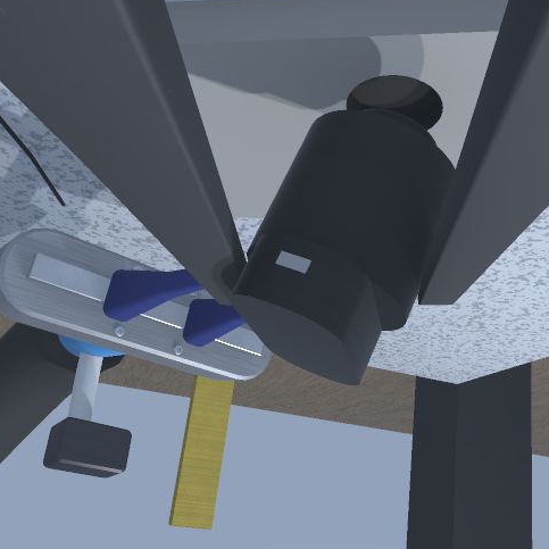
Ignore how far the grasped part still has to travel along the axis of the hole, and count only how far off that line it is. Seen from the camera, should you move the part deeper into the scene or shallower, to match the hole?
Deeper

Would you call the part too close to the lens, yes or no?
Yes

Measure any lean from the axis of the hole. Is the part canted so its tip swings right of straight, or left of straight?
Right
